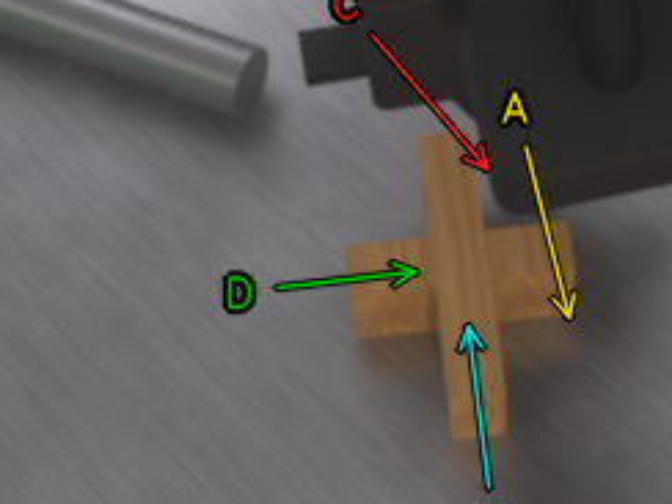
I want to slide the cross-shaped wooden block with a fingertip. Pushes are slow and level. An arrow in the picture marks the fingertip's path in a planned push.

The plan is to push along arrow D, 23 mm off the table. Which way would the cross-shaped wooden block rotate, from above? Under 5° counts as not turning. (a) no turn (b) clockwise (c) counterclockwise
a
